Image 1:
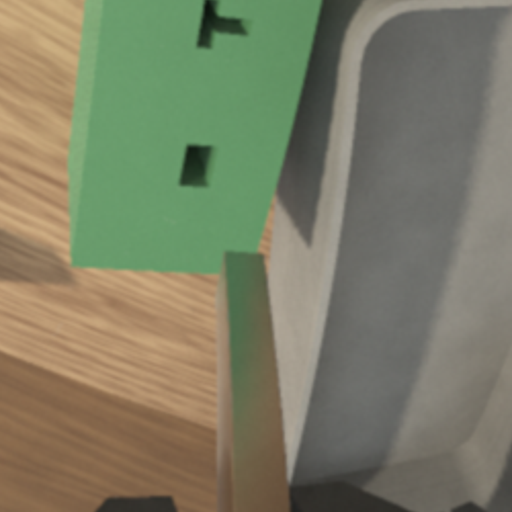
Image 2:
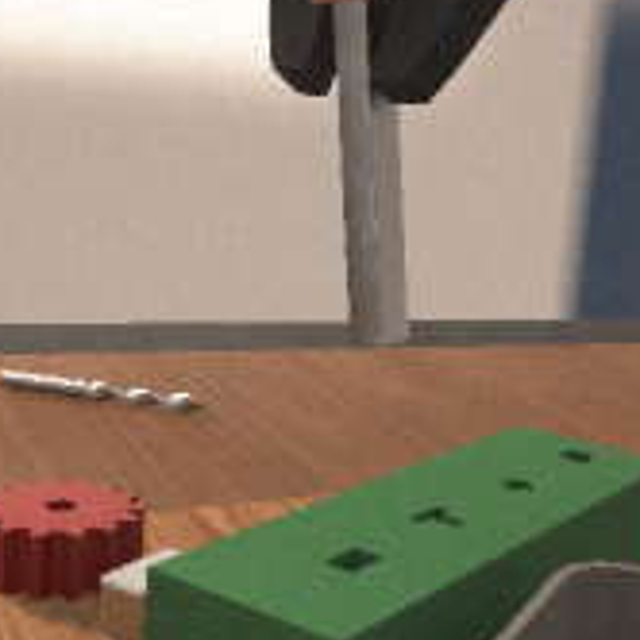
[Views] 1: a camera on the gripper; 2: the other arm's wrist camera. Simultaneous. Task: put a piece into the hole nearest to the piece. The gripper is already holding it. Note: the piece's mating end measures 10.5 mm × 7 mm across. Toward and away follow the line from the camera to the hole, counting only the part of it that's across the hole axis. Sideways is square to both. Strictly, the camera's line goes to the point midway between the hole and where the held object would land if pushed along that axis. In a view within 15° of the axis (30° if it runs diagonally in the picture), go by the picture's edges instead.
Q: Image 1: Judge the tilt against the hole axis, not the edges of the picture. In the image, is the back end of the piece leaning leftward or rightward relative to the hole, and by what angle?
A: Leftward, 8°

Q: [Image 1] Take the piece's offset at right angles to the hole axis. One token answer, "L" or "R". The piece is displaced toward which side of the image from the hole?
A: R

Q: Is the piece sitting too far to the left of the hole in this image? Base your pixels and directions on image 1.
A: No

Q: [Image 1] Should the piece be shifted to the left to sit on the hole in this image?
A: Yes

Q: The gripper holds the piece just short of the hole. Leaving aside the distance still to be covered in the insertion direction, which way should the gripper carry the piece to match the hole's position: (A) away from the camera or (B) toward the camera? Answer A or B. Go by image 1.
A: A

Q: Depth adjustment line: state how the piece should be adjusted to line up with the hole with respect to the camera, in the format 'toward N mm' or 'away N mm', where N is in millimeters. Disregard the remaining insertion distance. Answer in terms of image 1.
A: away 4 mm

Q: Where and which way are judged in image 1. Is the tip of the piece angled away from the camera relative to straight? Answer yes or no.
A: yes

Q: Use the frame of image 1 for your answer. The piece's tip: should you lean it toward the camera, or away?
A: toward
